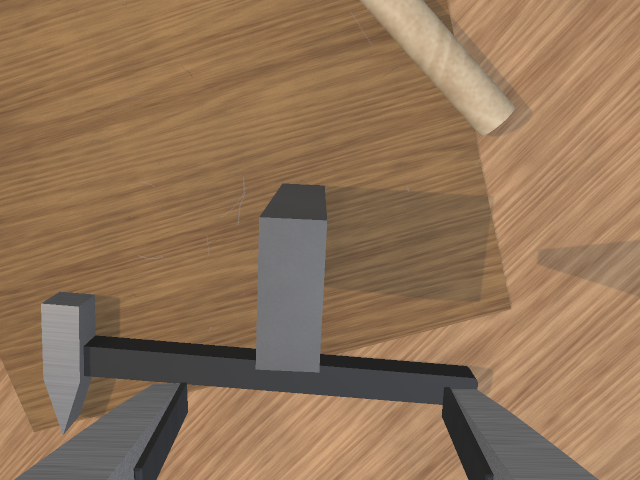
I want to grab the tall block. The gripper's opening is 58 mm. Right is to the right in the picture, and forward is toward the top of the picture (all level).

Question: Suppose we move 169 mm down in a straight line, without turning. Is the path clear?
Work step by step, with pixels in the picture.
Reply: Path of the gripper's tip: (315, 399) to (318, 239)
Height above the table: 187 mm to 18 mm
After 154 mm, the body of the gripper hits the tall block at (258, 269).
Answer: No
